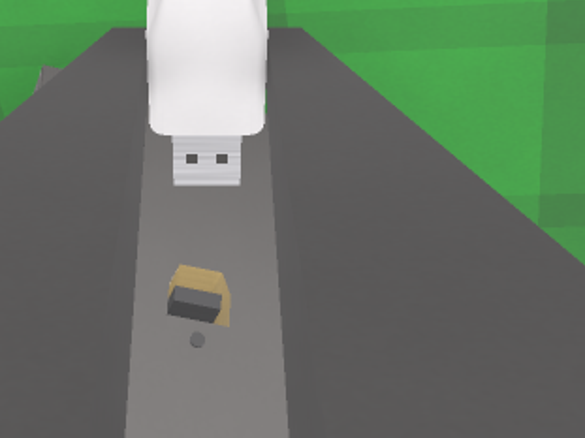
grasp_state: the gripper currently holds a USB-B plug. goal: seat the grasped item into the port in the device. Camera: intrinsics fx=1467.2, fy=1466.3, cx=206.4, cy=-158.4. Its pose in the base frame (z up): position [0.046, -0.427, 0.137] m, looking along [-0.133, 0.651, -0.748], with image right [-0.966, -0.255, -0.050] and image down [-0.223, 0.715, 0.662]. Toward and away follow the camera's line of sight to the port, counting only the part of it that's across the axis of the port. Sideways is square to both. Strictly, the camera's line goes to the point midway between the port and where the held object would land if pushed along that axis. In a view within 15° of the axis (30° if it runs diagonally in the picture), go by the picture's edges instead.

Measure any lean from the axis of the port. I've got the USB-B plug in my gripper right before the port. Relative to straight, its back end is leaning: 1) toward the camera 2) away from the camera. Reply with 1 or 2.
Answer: 1

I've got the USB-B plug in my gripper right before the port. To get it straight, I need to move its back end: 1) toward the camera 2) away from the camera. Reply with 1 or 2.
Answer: 2

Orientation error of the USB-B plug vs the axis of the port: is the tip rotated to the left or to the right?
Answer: Right

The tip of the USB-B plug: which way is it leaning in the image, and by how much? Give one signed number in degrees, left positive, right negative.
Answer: -15°

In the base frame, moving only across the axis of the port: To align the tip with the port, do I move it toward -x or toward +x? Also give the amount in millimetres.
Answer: 5.7 mm -x

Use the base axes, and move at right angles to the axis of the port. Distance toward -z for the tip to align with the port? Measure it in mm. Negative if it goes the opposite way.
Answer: -4.1

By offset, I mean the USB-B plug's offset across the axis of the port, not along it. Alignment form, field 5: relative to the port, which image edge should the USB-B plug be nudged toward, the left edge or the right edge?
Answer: Right edge

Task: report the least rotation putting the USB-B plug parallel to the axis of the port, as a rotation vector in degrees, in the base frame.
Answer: [1, 0, -16]

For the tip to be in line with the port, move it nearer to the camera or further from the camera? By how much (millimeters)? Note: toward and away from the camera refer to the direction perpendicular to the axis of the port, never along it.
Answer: 1.9 mm nearer

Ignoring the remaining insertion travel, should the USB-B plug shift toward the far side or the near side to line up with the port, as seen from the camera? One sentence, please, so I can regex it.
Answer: It should shift toward the near side.

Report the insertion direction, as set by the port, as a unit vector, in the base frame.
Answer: [0.02, 1.00, 0.00]

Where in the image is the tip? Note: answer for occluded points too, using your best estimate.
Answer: (206, 161)

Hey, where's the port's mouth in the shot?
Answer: (199, 294)

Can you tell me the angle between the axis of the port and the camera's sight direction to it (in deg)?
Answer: 34

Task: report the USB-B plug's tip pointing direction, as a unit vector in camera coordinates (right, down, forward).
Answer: [0.00, 0.74, 0.68]

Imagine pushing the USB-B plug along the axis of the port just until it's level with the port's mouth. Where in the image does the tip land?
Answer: (159, 258)

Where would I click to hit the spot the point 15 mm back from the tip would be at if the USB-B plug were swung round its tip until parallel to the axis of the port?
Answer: (242, 87)
